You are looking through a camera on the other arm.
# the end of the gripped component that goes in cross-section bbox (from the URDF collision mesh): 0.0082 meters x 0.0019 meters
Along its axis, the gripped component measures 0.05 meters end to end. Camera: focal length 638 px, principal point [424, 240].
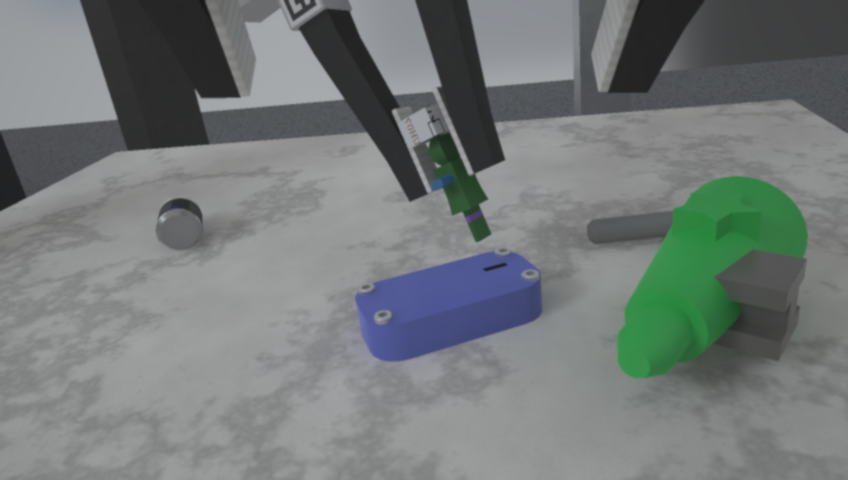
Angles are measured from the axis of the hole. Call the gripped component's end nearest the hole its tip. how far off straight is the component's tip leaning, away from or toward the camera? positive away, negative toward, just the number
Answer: -18°
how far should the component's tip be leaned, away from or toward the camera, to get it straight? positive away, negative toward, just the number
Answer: +18°
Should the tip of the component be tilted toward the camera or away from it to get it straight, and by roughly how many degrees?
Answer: Away from the camera, 18°
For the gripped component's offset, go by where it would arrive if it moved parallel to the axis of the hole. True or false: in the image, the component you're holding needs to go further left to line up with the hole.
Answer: False
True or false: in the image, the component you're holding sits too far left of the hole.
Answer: True
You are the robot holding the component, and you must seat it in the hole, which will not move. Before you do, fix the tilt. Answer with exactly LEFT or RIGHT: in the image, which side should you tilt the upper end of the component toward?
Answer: RIGHT
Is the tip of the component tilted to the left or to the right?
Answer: The tip is tilted to the right.
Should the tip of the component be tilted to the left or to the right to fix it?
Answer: The tip should be tilted to the left.
